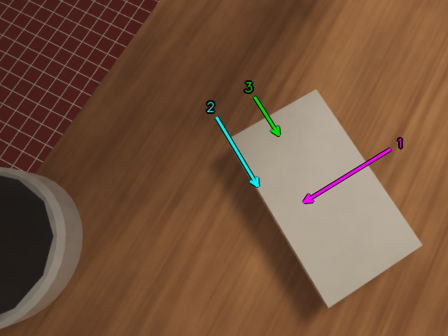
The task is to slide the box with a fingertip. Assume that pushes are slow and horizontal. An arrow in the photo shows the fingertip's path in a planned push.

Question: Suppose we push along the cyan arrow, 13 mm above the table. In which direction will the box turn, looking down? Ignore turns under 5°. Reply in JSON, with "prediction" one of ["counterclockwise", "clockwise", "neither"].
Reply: {"prediction": "counterclockwise"}
